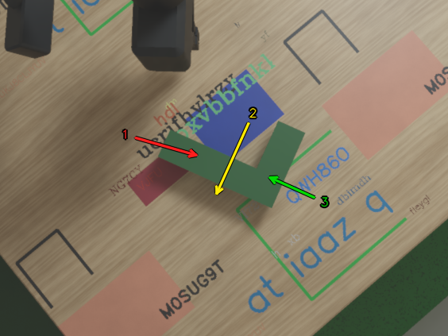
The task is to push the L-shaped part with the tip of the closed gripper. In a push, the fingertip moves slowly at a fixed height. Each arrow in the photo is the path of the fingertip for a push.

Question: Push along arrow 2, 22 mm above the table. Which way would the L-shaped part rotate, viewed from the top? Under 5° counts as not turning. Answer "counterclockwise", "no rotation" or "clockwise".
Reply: counterclockwise
